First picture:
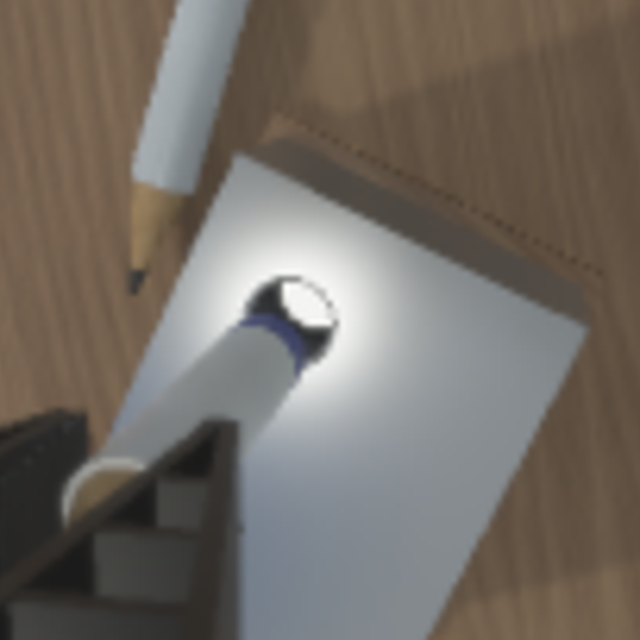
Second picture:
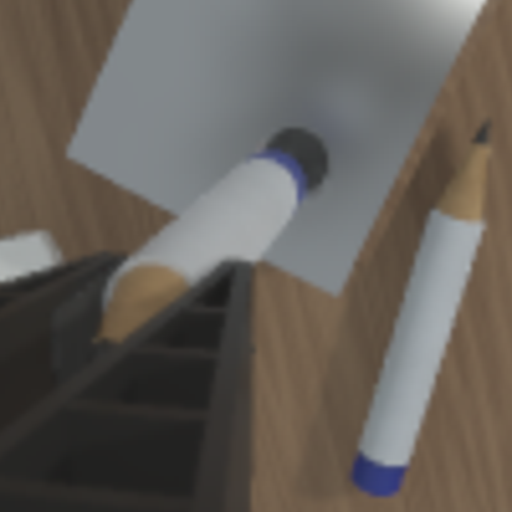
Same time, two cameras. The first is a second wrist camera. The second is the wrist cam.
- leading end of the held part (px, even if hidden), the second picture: (271, 183)
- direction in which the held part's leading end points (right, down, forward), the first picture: [-0.01, -0.09, 1.00]
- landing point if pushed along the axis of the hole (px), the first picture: (290, 325)
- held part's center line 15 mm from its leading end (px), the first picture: (241, 381)
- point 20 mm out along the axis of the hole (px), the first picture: (262, 353)
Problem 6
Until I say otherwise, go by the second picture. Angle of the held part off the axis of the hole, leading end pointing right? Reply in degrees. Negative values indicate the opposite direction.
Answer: 0
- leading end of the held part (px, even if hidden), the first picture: (264, 354)
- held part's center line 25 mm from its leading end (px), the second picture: (238, 218)
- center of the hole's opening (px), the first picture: (289, 323)
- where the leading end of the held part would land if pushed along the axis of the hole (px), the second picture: (293, 161)
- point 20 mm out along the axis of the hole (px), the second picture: (273, 185)
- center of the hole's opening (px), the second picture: (294, 162)
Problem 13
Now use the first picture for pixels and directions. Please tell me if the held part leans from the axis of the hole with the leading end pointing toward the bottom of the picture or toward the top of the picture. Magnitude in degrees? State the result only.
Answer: 0°
